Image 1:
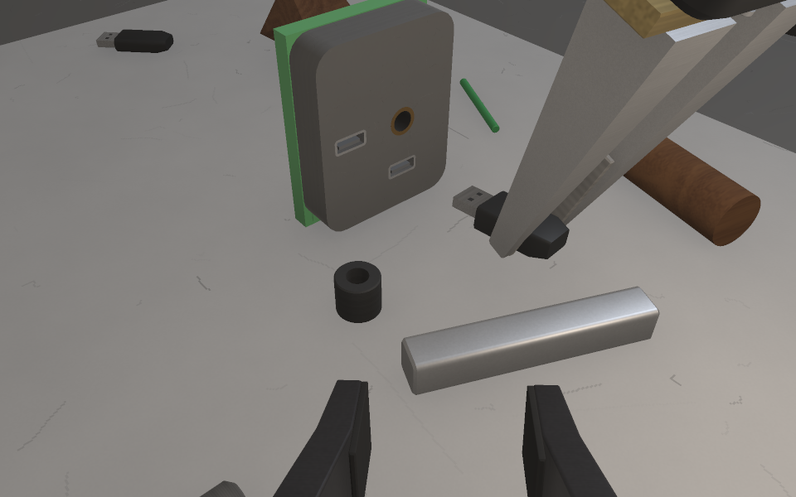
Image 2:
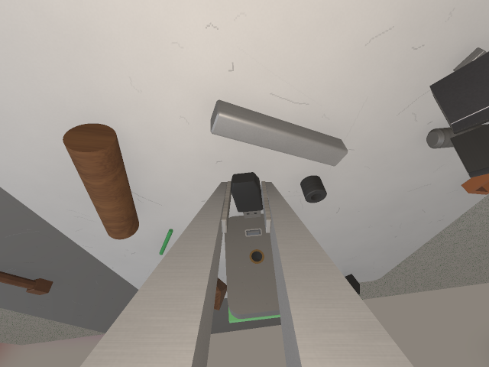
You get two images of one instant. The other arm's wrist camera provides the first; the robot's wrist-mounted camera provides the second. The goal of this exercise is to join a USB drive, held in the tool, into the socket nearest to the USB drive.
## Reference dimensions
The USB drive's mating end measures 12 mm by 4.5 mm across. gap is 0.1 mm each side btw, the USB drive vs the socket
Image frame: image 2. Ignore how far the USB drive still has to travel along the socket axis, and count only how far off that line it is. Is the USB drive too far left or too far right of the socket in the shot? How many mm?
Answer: Left, 1 mm
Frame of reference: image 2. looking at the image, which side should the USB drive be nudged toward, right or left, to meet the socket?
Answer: right
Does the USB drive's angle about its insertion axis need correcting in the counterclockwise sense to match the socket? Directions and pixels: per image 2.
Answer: Yes.
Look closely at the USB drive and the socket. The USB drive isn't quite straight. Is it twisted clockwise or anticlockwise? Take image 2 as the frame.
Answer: clockwise
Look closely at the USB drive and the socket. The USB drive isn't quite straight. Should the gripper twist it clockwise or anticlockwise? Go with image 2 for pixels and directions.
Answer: anticlockwise
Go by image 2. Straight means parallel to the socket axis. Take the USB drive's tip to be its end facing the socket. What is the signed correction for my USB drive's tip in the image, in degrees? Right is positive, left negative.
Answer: -9°
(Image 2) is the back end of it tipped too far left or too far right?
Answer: left
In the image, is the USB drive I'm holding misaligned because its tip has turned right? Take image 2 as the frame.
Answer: Yes
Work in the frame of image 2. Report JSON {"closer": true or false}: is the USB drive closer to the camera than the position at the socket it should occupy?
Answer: {"closer": true}
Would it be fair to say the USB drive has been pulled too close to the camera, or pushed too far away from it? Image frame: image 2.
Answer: pulled
